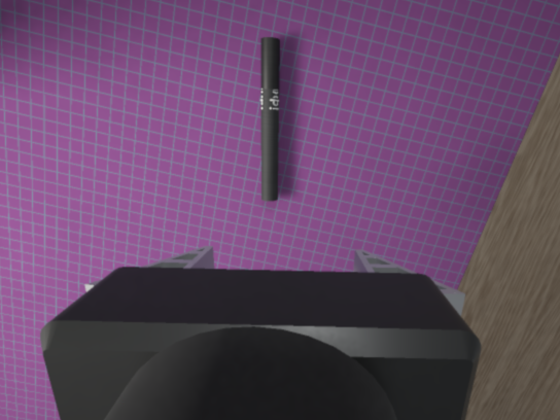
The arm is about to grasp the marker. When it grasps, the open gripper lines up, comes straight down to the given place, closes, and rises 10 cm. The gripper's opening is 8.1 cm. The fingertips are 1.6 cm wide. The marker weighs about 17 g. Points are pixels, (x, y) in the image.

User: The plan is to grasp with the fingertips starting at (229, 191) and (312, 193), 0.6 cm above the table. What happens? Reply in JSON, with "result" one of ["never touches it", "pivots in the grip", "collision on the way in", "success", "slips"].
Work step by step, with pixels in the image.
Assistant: Way in: clear.
The fingers overlap it by 1.0 cm from their tips.
Width at the pads: 1.5 cm
Once gripped, the pads press on it head-on.
Weight: about 17 g
Center of mass: (270, 124), 6.5 cm horizontally from the middle of where it's gripped
The pads can hold that.
Answer: {"result": "success"}
